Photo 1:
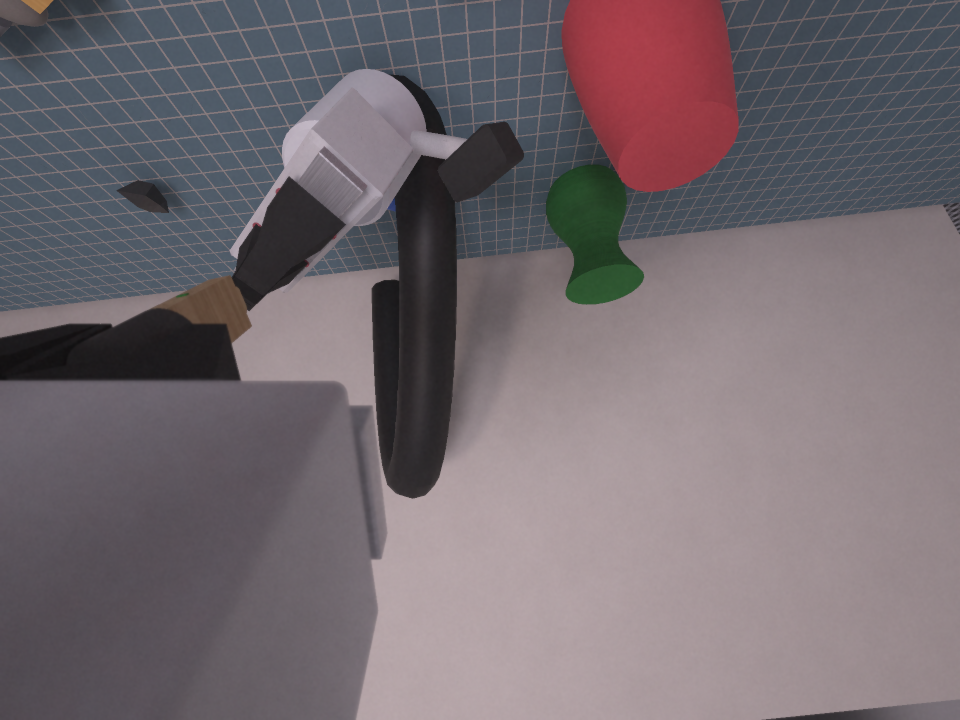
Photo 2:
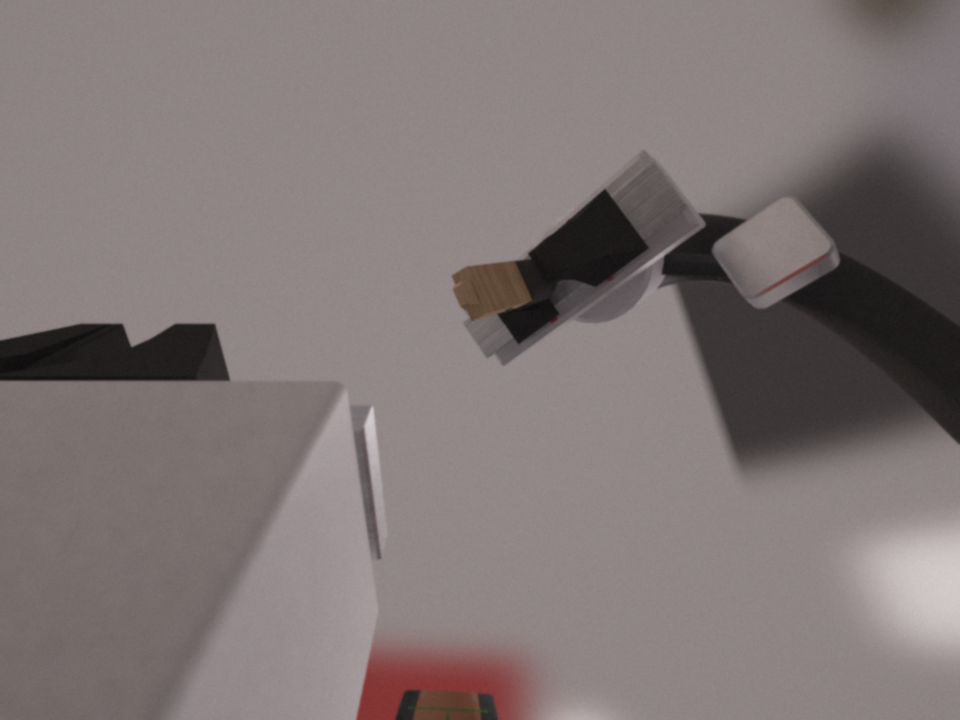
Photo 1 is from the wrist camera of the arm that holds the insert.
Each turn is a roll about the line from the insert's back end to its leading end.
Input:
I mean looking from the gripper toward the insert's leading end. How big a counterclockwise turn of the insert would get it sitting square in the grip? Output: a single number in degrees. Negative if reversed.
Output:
-11

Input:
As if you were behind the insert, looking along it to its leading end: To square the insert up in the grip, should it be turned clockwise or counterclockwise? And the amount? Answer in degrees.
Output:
Clockwise, 11°
